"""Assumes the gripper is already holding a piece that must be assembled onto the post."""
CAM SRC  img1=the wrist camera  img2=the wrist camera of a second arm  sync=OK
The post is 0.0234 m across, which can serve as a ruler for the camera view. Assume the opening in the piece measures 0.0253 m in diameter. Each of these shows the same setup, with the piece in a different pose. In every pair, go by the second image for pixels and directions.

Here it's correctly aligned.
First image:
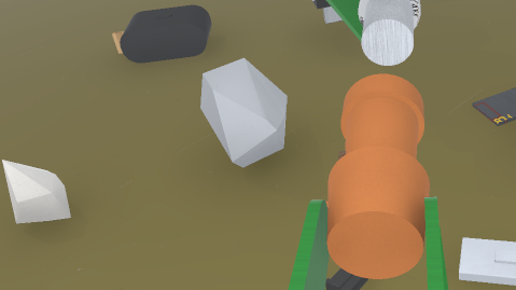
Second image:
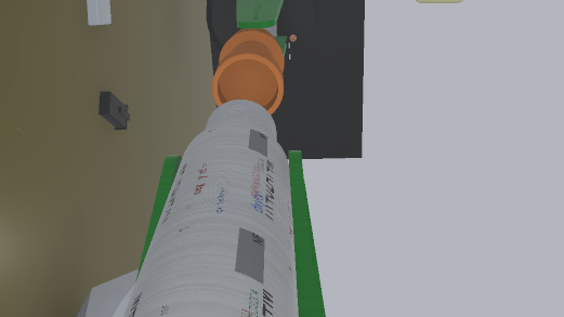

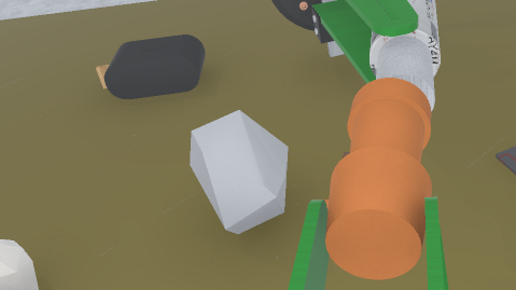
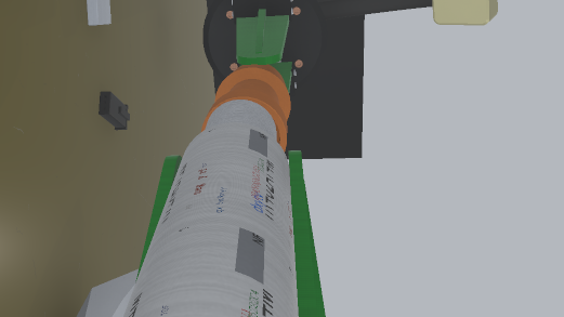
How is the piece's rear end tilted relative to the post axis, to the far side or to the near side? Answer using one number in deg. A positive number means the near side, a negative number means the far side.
-2.3
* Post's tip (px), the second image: (240, 133)
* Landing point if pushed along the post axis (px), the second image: (242, 147)
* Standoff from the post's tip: 8 mm

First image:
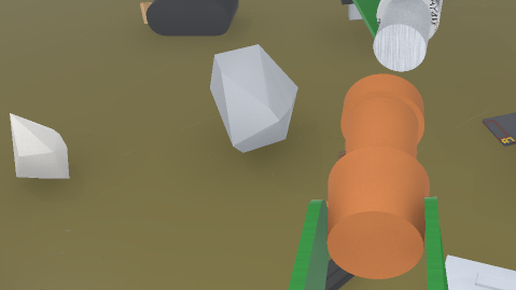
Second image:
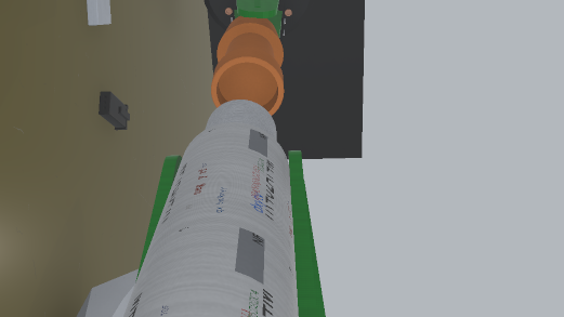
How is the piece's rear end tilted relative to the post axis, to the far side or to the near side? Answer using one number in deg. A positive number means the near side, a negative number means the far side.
6.4
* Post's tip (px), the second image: (240, 133)
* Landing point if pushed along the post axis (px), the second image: (241, 133)
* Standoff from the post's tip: 48 mm

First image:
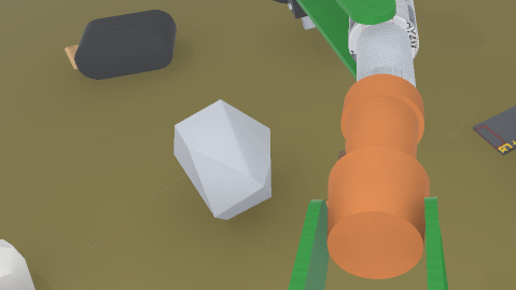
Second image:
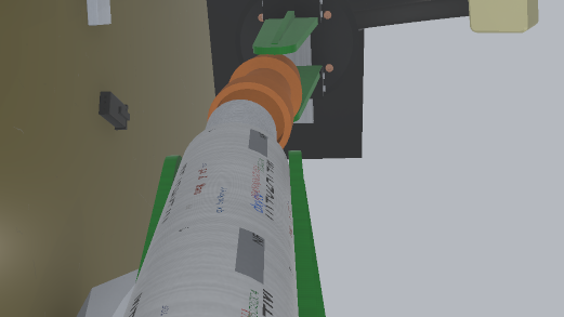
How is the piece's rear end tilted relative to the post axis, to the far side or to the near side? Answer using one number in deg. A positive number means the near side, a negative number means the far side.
-2.1
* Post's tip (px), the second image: (240, 133)
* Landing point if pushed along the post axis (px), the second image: (247, 136)
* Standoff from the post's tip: 13 mm

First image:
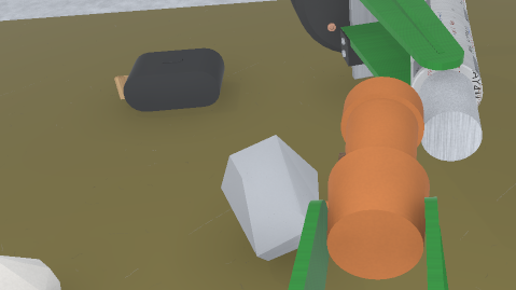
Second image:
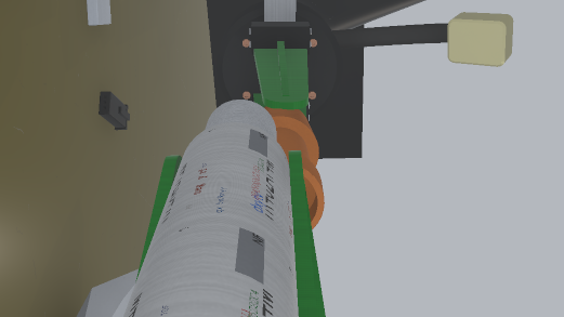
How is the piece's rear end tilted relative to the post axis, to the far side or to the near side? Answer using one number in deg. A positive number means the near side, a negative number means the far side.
0.1
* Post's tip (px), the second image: (240, 133)
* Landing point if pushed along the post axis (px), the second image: (280, 203)
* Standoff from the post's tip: 0 mm
